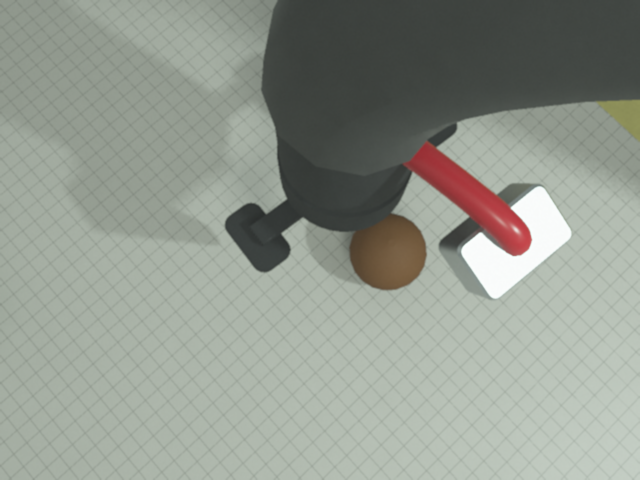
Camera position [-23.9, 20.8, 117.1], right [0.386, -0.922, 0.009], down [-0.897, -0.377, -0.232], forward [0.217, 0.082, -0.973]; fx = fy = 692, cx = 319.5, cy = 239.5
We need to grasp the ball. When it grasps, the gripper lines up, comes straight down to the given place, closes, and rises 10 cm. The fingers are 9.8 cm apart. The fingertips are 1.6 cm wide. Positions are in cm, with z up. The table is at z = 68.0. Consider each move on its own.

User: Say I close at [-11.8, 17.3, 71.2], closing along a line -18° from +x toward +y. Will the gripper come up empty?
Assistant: Yes.

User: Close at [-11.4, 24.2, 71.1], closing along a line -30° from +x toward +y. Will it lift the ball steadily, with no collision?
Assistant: No.

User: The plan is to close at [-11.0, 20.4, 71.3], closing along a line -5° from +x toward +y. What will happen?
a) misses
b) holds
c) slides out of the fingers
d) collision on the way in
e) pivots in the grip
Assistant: b
